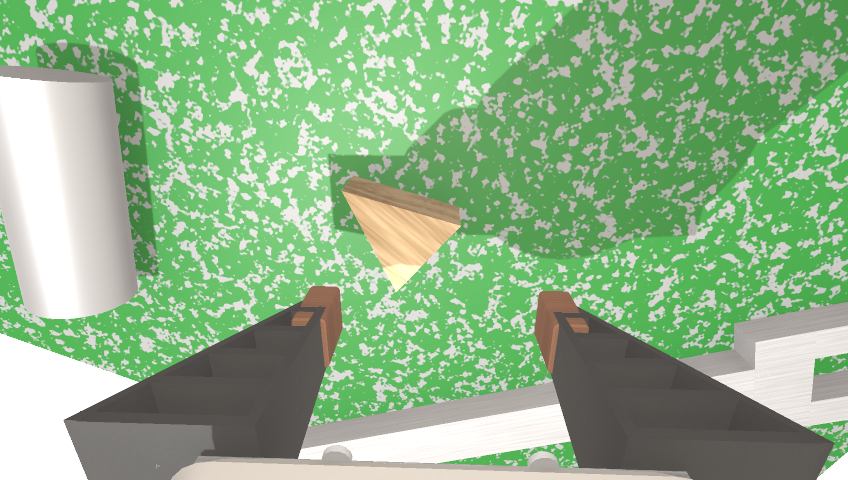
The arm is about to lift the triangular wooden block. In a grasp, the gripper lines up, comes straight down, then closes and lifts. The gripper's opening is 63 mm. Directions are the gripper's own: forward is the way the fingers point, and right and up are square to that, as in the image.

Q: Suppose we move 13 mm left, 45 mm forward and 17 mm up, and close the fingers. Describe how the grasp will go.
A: It's held firmly, and lifts cleanly.

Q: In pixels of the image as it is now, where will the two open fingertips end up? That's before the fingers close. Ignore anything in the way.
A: [329, 212] and [484, 215]

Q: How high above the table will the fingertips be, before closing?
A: 10 mm

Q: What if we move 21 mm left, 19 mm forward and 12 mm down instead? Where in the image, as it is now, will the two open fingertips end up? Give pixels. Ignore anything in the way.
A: [299, 308] and [466, 312]

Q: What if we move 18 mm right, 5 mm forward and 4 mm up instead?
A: [397, 291] and [588, 295]

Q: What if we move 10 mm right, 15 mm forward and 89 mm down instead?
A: [386, 467] and [531, 472]

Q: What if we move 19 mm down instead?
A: [345, 355] and [530, 360]

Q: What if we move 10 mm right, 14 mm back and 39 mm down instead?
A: [370, 433] and [562, 438]

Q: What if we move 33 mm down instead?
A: [347, 388] and [526, 393]
